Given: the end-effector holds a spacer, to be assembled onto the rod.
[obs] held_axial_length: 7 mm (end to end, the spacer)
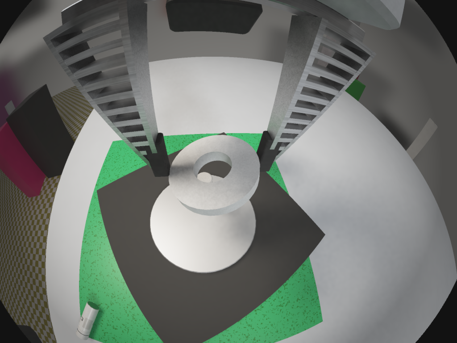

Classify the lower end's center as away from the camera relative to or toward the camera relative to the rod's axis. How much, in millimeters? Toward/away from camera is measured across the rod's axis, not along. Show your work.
Lower end at (215,174), rod at (204,178)
Gap along the axis ≈ 31.9 mm
Pushed straight on, it lands at (212,203)
Its miss has a component of 24.6 px toward the camera
Scale that way ≈ 1.21 px/mm
Offset = 24.6 / 1.21 = 20.3 mm
Final answer: Toward, 20.3 mm
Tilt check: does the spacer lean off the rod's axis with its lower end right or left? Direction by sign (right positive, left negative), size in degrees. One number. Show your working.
Lower end at (215,174)
10 mm back along its center line: (210,161)
If it were straight, that would be at (216,161)
The difference has a component of 5.2 px left
At about 2.19 px/mm, that's 5.2 / 2.19 = 2.4 mm
Its upper end leans asin(2.4 / 10) = 14° that way, so its lower end points right
Final answer: 14
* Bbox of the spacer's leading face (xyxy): [174, 144, 259, 216]
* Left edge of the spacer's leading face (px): (174,179)
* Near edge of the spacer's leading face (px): (215,215)
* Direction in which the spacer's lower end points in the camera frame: [0.15, 0.59, 0.79]
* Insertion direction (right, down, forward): [-0.09, 0.61, 0.79]
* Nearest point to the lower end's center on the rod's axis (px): (204,146)
